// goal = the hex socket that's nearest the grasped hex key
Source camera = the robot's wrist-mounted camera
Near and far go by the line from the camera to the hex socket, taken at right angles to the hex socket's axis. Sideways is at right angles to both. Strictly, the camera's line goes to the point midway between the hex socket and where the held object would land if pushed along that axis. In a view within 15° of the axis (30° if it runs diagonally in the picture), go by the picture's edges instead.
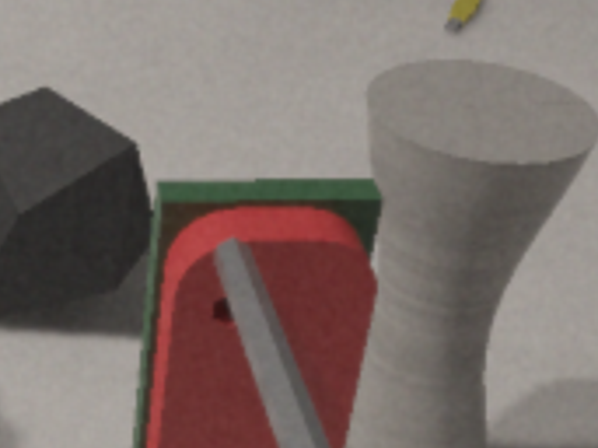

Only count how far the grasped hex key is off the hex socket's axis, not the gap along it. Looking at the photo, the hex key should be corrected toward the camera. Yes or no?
No
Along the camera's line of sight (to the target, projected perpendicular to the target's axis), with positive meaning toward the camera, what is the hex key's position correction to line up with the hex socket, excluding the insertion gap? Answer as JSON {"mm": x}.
{"mm": -9.6}
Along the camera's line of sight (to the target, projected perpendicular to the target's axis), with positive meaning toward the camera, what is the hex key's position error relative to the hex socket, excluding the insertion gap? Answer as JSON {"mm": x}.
{"mm": 9.6}
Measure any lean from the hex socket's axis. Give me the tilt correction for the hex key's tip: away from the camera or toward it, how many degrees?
Toward the camera, 3.0°
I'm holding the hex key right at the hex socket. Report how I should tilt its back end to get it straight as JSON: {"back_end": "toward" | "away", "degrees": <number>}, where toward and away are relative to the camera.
{"back_end": "away", "degrees": 3.0}
